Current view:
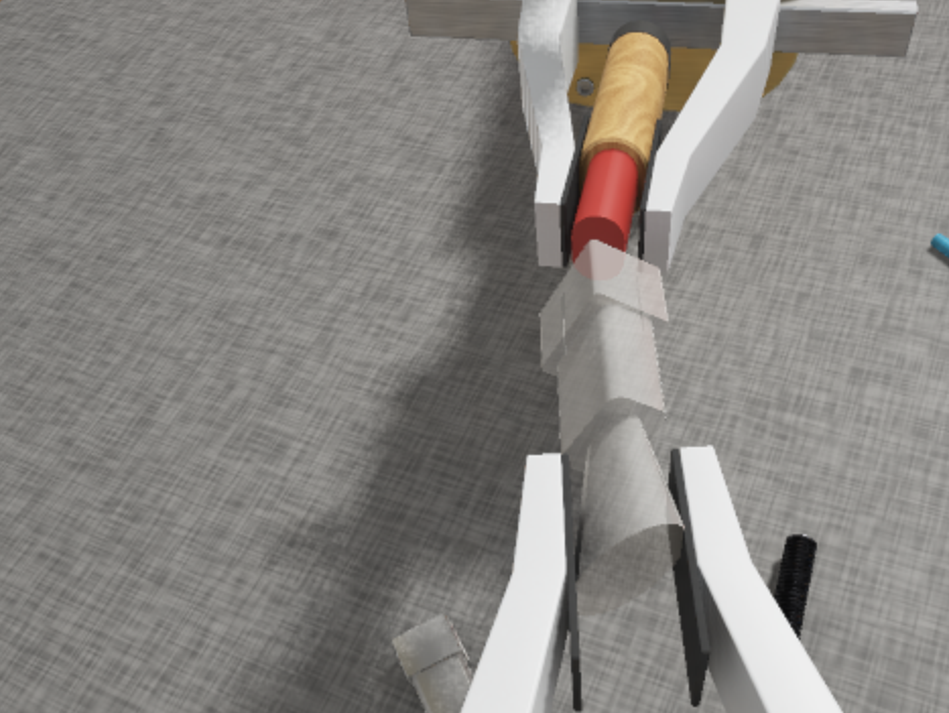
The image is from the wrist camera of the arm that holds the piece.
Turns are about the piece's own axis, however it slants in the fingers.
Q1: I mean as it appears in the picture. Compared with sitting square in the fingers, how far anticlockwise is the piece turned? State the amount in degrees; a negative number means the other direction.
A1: -31
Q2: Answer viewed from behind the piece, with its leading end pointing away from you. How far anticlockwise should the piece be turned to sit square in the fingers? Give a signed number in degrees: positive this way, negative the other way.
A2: 31
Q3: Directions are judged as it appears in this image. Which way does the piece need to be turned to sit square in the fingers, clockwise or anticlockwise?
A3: Anticlockwise
